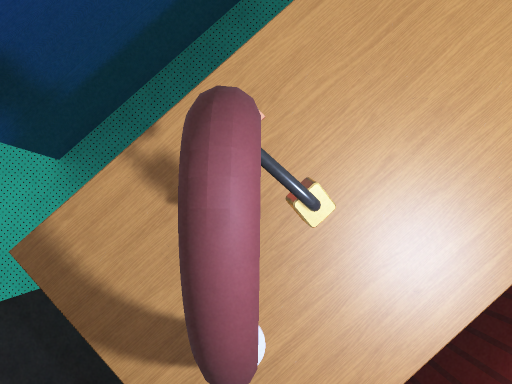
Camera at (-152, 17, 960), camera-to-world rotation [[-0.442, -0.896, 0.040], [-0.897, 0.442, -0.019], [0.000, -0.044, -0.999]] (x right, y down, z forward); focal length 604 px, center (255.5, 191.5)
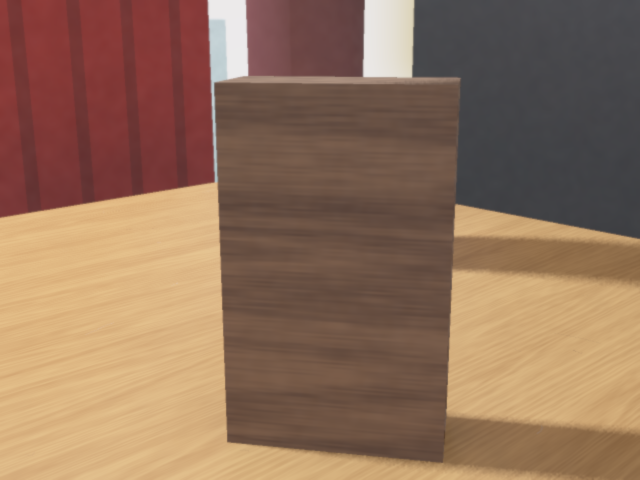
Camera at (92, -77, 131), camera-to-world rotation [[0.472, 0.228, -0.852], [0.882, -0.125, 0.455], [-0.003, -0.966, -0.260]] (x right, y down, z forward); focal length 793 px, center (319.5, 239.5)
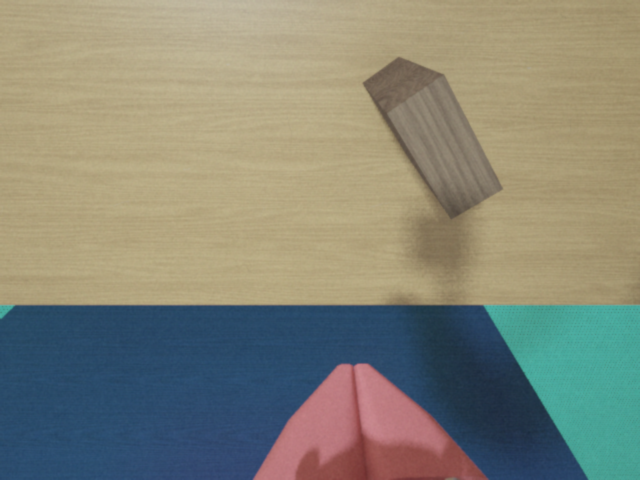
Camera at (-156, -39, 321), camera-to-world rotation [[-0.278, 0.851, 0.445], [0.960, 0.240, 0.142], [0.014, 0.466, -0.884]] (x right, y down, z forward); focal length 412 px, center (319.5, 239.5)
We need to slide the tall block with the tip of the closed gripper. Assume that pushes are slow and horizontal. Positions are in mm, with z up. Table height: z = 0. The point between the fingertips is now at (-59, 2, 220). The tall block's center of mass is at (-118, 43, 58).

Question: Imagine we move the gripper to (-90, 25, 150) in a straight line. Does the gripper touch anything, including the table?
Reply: No
